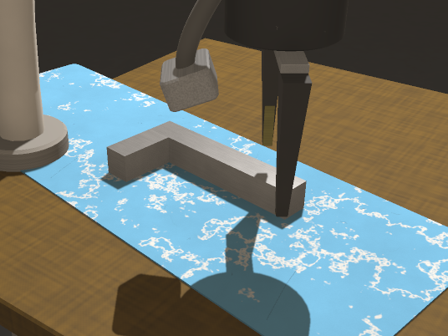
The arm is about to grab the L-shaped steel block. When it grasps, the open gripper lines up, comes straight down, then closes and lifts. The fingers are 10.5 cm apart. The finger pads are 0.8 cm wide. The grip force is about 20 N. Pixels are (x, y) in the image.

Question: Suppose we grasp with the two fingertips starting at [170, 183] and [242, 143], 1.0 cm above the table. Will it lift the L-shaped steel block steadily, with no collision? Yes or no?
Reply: Yes
